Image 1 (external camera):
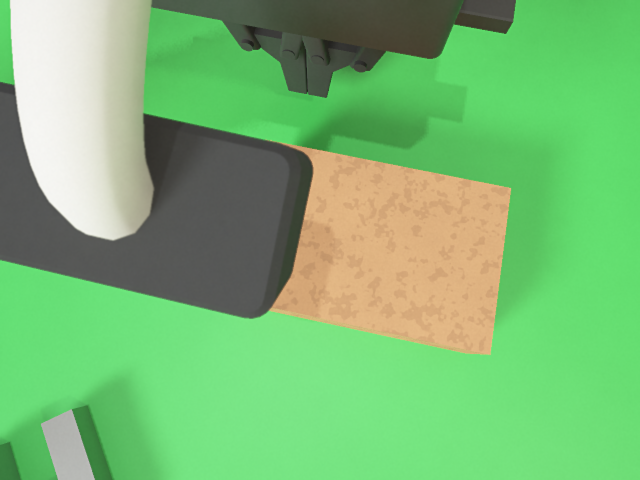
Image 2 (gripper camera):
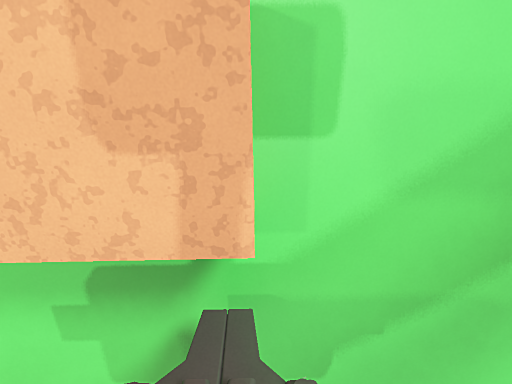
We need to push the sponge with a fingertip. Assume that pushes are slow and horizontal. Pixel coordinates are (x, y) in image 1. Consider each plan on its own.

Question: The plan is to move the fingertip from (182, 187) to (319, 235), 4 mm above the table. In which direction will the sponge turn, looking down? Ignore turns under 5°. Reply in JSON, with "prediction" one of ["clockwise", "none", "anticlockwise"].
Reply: {"prediction": "none"}

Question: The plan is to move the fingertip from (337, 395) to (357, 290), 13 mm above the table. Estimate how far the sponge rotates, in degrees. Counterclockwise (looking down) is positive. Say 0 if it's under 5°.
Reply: 0

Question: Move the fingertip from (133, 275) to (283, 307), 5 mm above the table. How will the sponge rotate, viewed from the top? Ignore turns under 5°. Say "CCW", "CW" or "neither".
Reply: CCW

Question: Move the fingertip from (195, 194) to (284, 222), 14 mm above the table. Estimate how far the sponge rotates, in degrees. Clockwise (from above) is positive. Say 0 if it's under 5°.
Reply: 0

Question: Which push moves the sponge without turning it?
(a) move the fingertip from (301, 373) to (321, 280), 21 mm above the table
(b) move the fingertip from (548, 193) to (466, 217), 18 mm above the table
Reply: (b)

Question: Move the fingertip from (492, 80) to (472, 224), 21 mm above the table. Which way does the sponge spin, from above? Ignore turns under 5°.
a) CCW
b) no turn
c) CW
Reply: c
